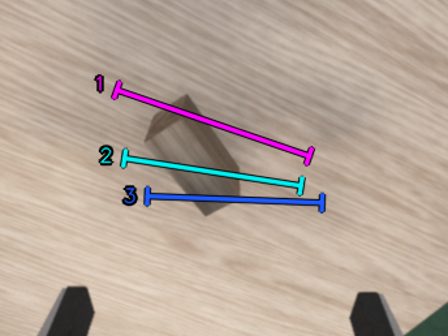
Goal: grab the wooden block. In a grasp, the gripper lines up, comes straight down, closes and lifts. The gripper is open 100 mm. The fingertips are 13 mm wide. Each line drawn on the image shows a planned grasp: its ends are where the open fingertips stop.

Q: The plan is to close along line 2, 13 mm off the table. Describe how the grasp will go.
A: It's held firmly, and lifts cleanly.
